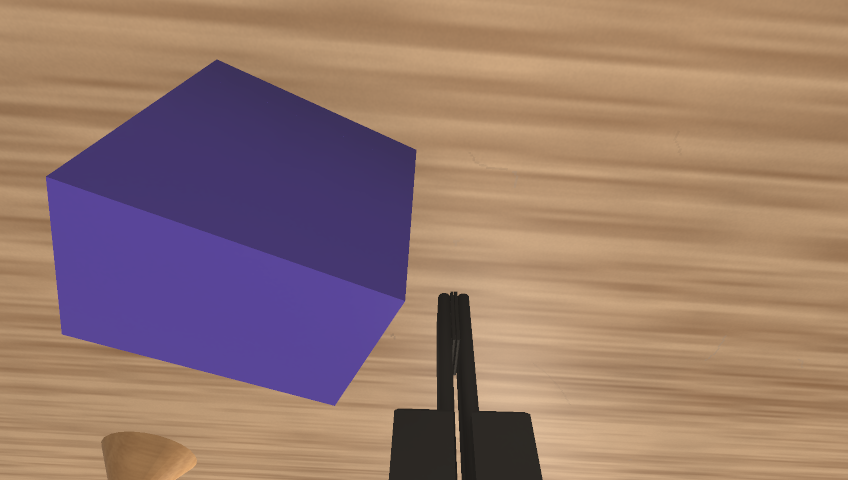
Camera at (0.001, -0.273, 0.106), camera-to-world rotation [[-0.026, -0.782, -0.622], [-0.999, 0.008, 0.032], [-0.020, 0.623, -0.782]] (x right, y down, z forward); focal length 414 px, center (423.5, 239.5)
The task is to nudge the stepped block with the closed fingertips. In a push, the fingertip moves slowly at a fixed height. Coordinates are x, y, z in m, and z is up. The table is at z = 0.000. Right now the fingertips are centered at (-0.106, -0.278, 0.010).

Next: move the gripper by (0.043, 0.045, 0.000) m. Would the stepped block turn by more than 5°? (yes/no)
no

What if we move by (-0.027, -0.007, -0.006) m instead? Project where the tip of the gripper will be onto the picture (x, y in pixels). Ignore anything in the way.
(469, 344)

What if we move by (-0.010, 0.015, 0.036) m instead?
(404, 427)
